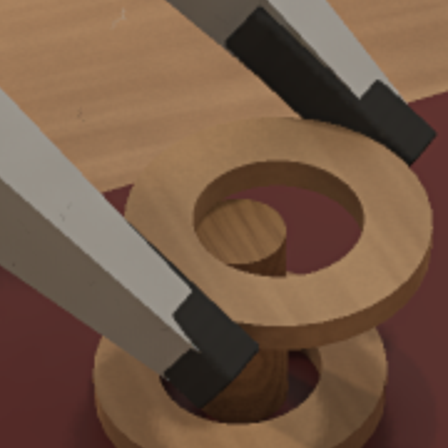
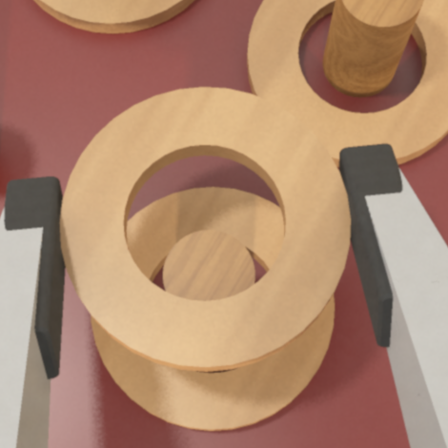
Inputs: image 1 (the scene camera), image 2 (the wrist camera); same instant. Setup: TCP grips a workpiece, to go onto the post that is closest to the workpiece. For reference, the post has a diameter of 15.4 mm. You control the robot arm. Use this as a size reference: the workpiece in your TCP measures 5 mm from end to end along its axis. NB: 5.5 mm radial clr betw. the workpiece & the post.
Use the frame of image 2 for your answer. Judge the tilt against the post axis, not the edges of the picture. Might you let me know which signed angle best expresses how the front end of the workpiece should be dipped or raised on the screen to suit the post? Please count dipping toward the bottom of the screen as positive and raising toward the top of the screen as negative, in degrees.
-2°

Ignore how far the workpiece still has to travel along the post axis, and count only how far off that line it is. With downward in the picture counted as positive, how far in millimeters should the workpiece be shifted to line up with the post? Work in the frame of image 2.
+7.5 mm
